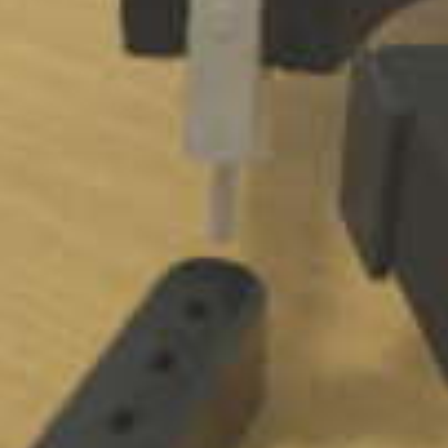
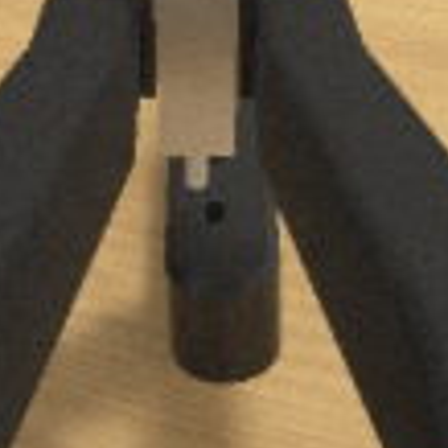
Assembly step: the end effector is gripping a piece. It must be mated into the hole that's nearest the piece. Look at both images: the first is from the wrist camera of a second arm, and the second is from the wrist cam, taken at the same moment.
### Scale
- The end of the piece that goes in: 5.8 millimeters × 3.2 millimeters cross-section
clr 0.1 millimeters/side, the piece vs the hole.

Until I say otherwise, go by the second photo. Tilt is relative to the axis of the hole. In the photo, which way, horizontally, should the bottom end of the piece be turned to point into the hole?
Right
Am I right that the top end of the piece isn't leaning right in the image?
No
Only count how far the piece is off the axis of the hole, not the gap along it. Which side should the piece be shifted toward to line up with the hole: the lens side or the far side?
the far side
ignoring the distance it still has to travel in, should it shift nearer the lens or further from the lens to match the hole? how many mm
further from the lens, 3.3 mm
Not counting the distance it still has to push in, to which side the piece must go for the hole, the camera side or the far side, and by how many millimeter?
To the far side, 3.3 mm.
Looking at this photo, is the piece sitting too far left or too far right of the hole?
It's sitting too far left.
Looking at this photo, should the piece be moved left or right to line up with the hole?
It should be moved right.
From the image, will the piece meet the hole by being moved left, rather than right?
No
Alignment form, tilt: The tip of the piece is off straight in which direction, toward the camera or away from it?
The tip is off straight by 17.0° away from the camera.
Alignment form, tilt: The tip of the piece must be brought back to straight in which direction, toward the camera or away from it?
The tip must be brought back 17.0° toward the camera.
